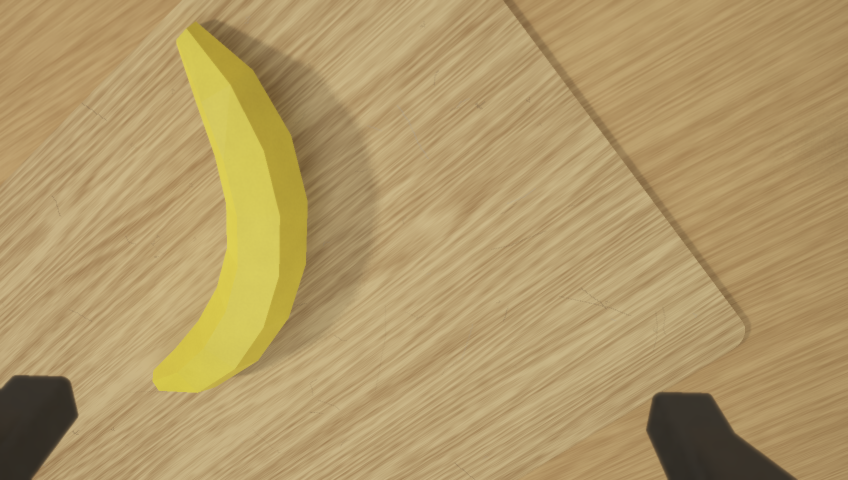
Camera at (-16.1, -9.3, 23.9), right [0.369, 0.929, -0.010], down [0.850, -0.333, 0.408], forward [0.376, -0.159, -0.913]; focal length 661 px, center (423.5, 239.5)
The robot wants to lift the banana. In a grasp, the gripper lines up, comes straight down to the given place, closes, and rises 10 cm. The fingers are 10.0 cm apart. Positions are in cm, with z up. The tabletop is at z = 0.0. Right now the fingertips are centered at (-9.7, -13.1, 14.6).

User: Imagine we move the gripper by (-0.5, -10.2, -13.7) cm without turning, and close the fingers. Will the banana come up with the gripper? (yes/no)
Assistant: no
